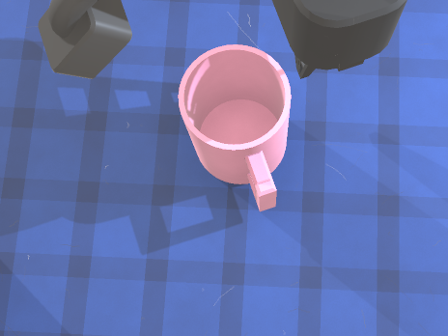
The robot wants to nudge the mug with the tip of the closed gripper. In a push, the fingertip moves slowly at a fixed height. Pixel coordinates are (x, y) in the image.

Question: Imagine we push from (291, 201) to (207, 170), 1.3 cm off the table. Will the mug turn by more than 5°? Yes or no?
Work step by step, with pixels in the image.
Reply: In the image, it goes mostly left.
The center of mass is at (241, 131). Projected to the push's height, it's at (242, 141).
The push's line passes below the center of mass.
Pushing left, below the center of mass, turns it clockwise.
Answer: Yes
